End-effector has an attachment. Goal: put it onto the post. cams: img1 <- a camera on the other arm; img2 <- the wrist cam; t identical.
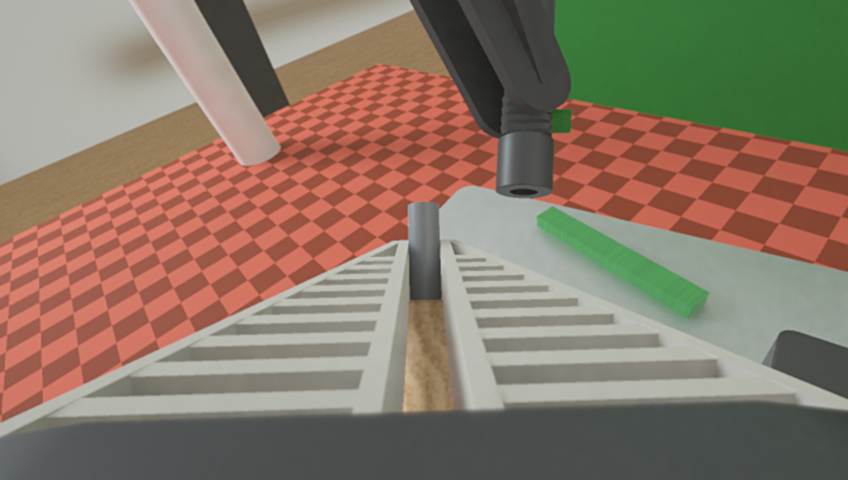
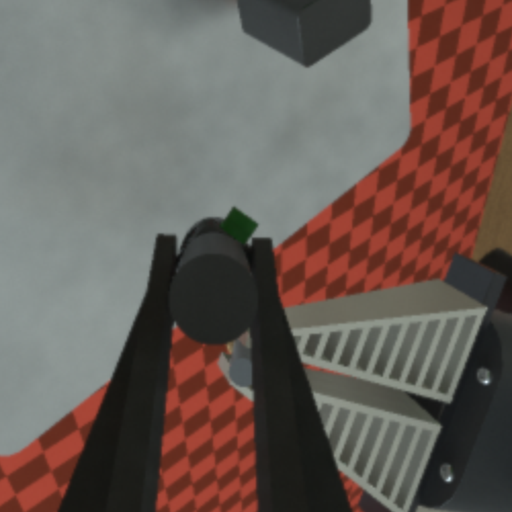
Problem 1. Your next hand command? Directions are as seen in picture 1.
Tilt the attachment's back end 6.2° left and 2.7° to the far side, pivoting on its leading end. Move the attachment 0.0284 m left and 0.0240 m to the near side. Then slide it straight on.
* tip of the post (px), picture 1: (423, 205)
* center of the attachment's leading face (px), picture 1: (523, 192)
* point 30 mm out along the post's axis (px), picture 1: (421, 100)
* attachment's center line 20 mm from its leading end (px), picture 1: (526, 131)
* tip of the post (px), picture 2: (242, 372)
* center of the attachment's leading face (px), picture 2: (214, 249)
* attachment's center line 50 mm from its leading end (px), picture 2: (213, 282)
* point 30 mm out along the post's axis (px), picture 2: (236, 423)
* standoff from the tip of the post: 0.0091 m
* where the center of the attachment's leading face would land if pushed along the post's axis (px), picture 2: (217, 243)
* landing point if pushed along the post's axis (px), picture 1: (525, 220)
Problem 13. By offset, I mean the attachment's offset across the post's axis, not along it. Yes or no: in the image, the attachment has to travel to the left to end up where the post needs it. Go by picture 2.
No
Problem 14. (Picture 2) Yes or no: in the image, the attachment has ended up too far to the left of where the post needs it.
Yes
